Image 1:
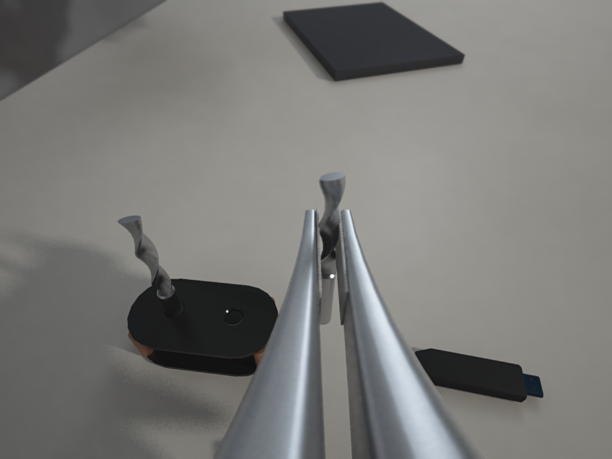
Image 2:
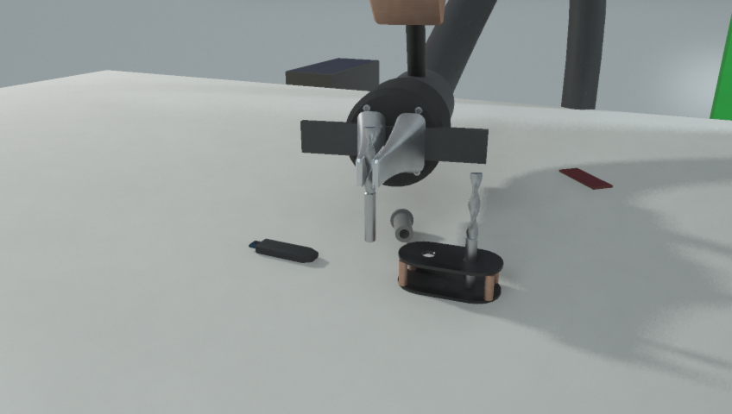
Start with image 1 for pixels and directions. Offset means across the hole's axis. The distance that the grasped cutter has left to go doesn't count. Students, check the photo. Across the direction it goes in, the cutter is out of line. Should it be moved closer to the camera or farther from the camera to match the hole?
Farther
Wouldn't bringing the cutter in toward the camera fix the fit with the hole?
No
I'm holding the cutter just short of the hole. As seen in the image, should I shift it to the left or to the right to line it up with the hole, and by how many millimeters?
To the left, 34 mm
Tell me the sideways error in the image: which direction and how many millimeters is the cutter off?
Right, 34 mm
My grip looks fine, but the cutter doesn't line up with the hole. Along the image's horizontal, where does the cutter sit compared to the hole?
To the right of it.
